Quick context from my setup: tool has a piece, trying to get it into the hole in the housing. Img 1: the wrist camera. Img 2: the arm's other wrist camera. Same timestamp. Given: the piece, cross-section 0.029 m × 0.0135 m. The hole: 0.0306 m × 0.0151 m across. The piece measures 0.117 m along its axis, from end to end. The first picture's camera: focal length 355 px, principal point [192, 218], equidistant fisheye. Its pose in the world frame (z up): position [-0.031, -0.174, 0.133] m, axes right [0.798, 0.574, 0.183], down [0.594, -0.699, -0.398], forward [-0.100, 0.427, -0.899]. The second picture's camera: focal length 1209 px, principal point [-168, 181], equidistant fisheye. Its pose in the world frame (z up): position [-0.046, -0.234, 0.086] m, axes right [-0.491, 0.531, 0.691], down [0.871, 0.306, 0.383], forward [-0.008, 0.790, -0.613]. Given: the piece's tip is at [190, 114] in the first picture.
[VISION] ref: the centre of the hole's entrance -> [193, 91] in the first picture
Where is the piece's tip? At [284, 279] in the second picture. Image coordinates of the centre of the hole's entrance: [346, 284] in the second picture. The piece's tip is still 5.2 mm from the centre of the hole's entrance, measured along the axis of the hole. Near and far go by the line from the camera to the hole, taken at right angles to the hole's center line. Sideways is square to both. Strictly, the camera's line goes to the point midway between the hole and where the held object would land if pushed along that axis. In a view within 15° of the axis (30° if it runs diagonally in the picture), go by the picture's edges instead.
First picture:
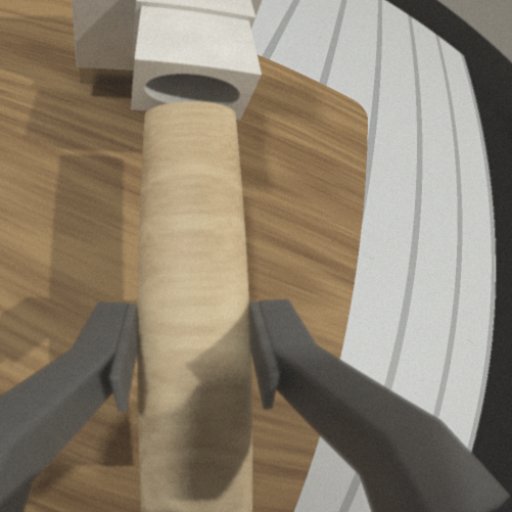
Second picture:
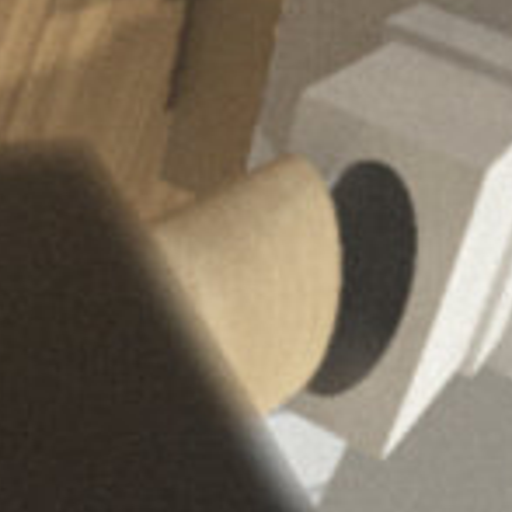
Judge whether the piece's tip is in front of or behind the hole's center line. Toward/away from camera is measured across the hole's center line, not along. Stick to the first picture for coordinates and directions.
behind
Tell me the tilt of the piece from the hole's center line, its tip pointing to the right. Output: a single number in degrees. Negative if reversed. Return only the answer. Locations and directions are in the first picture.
+0.8
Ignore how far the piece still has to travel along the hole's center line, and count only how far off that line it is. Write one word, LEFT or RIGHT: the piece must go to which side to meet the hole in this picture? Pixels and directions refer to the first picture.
RIGHT
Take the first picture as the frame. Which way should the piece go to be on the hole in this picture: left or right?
right
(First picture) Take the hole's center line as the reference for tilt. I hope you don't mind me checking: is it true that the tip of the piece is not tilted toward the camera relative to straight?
No
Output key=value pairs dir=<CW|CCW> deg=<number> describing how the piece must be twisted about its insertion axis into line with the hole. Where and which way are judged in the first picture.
dir=CW deg=10.9
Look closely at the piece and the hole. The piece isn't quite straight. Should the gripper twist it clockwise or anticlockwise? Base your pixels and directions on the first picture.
clockwise
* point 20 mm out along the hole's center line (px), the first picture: [195, 142]
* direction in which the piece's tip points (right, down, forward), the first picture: [-0.02, -0.94, 0.34]
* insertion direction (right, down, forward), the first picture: [-0.03, -0.92, 0.40]
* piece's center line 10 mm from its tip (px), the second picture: [237, 310]
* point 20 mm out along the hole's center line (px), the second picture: [265, 355]
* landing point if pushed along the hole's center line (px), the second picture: [304, 263]
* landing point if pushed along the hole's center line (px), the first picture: [189, 102]
